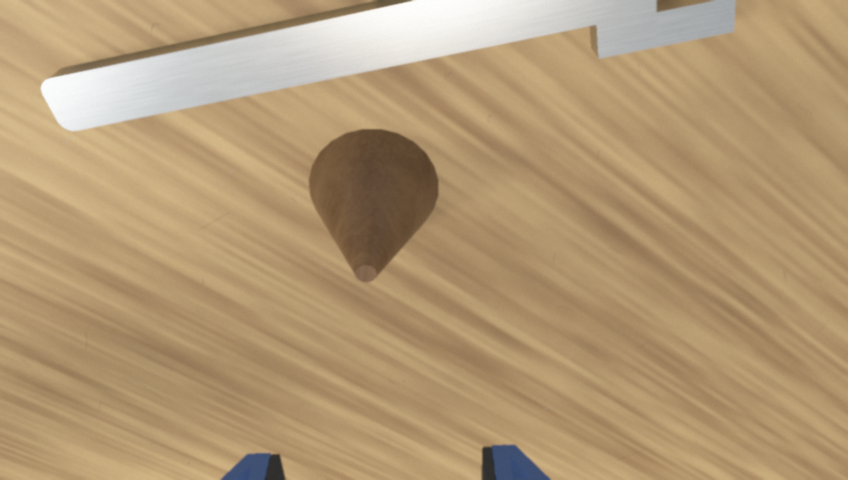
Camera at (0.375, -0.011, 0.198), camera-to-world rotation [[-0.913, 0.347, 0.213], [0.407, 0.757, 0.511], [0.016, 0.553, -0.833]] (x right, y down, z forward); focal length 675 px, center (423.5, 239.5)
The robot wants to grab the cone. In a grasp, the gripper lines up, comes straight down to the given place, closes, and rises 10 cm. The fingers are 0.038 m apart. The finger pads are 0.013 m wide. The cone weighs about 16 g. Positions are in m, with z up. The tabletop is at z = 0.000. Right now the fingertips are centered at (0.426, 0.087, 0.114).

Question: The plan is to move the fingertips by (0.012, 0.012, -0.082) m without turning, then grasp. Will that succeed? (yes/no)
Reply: no
